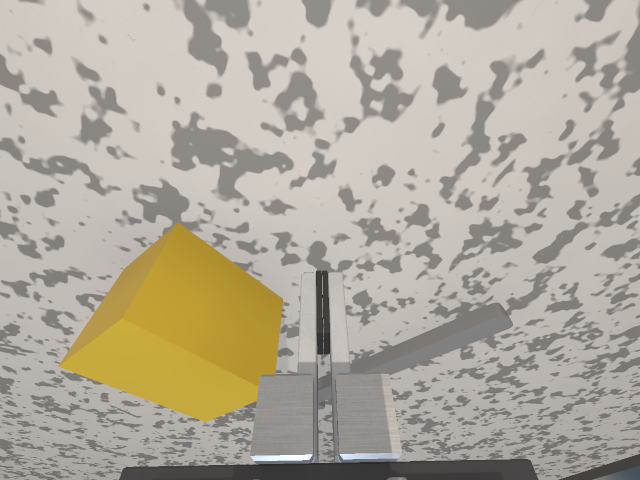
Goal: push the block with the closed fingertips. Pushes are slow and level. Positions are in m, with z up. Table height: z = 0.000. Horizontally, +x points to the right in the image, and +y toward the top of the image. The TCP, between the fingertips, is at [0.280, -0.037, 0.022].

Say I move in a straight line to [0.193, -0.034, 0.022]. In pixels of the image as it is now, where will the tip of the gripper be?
[124, 280]

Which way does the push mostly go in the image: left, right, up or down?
left

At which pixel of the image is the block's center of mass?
[192, 326]

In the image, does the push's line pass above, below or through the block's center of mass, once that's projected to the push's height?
Above it

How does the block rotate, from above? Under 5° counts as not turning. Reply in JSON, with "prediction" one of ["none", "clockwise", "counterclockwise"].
{"prediction": "counterclockwise"}

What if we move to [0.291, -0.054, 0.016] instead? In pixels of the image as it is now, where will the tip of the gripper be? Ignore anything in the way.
[345, 298]
